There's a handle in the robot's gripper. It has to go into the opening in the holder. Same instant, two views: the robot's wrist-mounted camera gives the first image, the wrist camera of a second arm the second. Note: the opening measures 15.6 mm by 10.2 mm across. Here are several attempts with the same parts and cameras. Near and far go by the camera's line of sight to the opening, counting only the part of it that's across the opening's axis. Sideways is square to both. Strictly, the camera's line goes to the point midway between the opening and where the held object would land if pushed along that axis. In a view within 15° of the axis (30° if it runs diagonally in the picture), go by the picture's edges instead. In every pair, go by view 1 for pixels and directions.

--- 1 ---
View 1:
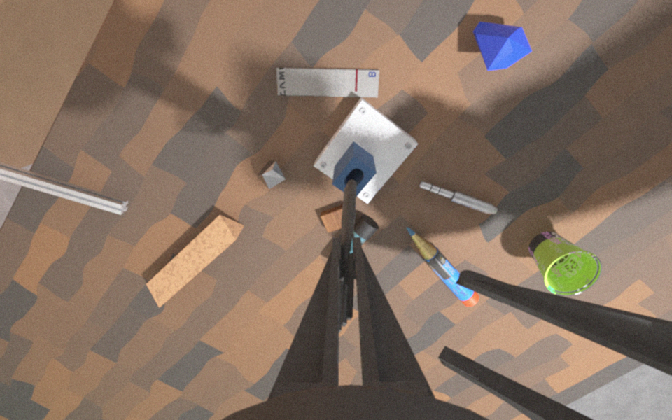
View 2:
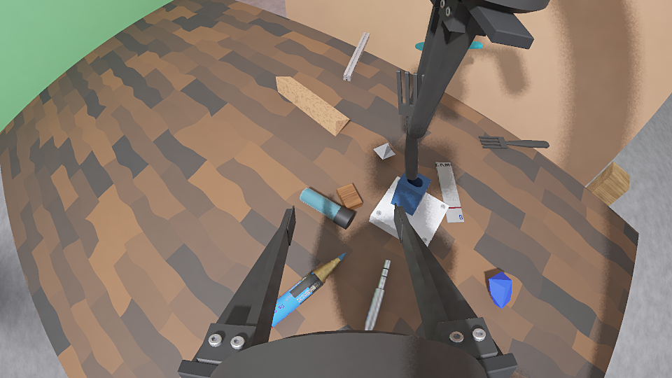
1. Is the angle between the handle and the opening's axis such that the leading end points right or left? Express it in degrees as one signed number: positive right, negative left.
2.2
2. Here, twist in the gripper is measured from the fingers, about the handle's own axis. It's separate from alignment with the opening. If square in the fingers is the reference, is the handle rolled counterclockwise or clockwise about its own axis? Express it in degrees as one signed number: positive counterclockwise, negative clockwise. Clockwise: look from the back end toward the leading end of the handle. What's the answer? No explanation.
-27.4
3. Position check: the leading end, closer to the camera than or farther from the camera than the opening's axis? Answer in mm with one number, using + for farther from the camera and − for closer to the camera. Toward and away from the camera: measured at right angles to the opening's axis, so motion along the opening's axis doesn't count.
3.4

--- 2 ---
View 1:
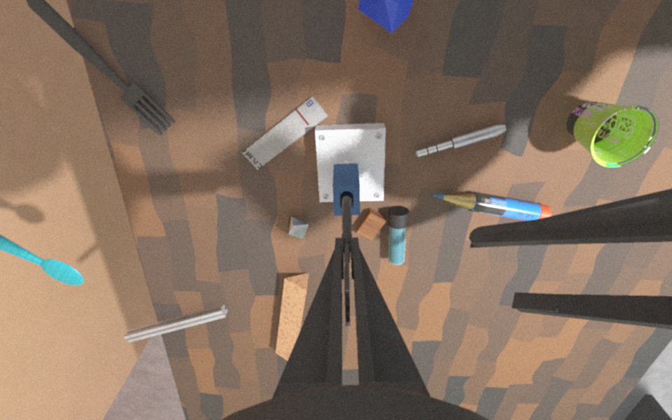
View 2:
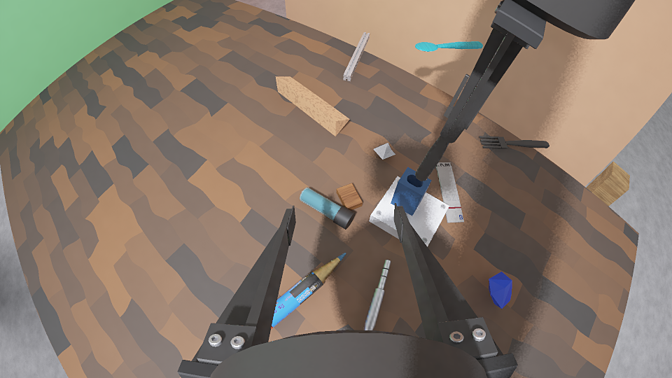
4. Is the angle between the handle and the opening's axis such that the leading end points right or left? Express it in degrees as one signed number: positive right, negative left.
0.5
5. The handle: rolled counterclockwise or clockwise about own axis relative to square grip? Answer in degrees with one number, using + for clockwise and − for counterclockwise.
0.0
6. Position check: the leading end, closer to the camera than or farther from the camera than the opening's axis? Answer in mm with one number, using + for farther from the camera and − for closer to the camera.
-2.7

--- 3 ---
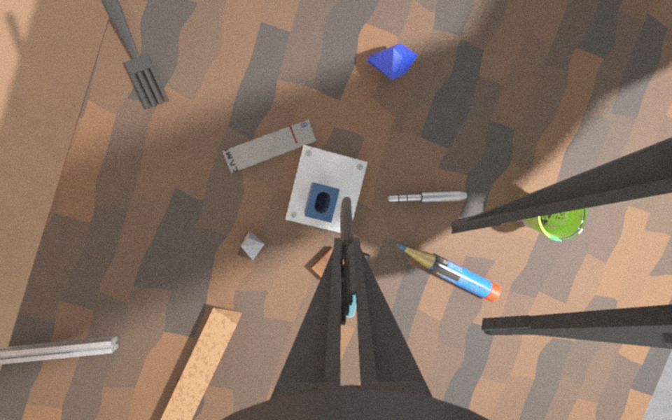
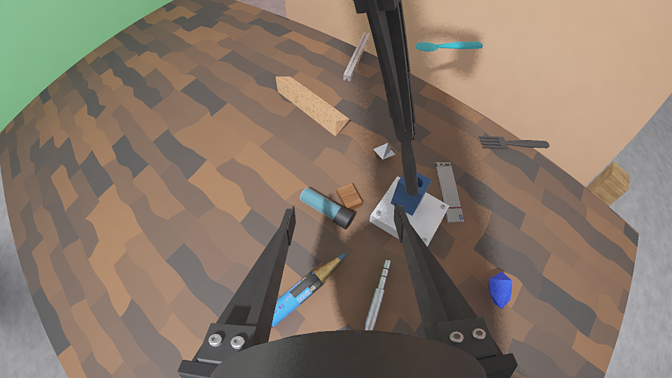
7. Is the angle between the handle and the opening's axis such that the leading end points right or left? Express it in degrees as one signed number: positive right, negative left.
6.6
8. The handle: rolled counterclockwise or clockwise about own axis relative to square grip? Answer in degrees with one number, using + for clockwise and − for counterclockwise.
16.3
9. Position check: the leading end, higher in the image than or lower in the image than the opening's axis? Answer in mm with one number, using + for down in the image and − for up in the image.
-0.6

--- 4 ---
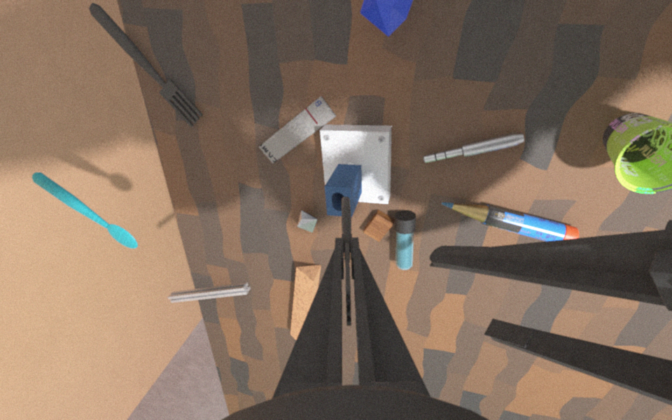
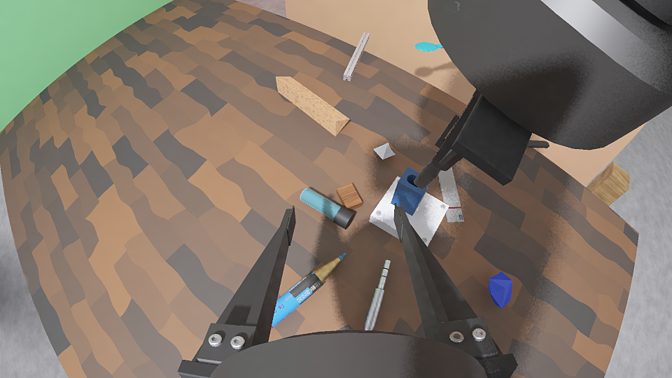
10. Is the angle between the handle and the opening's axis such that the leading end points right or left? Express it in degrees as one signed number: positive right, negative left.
-9.5
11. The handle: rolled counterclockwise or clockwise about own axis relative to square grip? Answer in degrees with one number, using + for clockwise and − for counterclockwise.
0.0
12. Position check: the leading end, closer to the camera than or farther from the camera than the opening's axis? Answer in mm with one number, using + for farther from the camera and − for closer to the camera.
-8.4

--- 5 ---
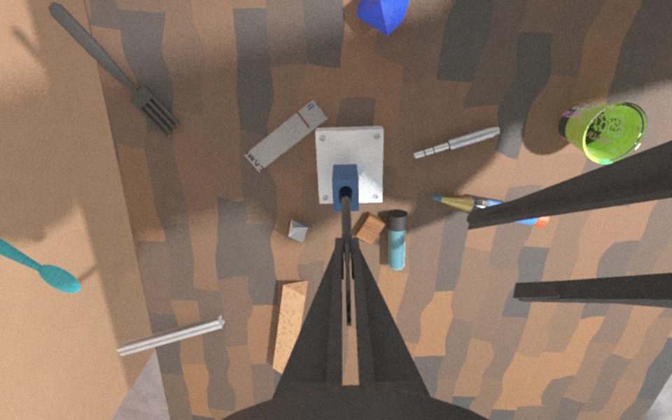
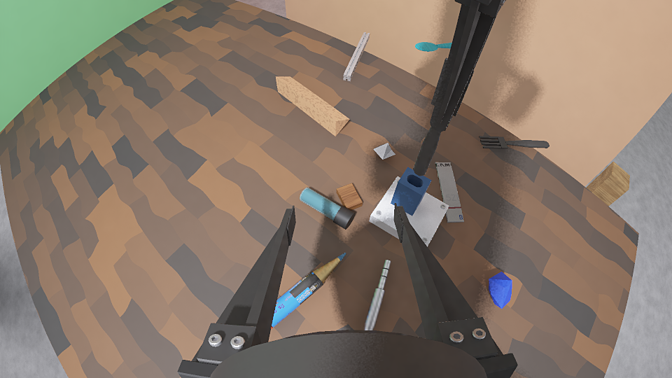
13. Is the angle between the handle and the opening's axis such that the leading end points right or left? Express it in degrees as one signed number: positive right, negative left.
0.0
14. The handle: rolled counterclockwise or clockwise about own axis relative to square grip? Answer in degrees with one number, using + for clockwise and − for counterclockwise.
0.0
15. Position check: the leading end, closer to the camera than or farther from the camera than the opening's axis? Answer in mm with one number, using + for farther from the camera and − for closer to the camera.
0.0

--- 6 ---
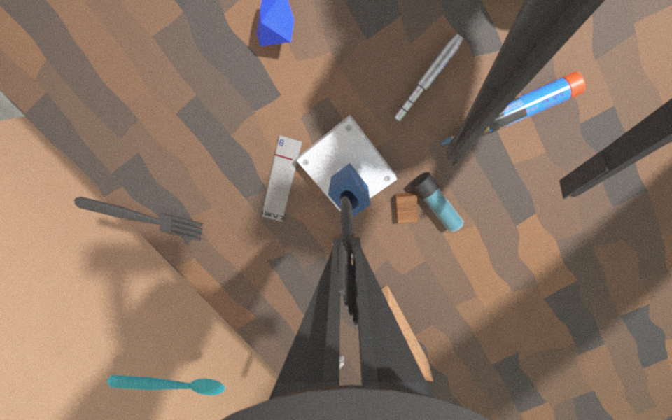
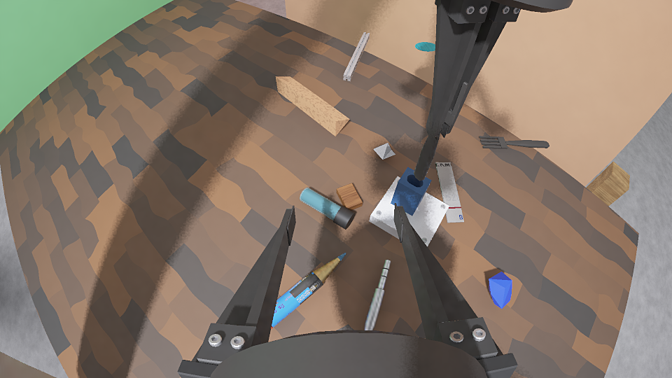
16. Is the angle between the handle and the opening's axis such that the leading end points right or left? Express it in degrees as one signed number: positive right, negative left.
-1.5
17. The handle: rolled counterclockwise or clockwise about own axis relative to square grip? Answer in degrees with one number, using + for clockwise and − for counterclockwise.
-20.1
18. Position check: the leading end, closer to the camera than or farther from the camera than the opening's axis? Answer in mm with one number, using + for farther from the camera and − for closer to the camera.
0.1
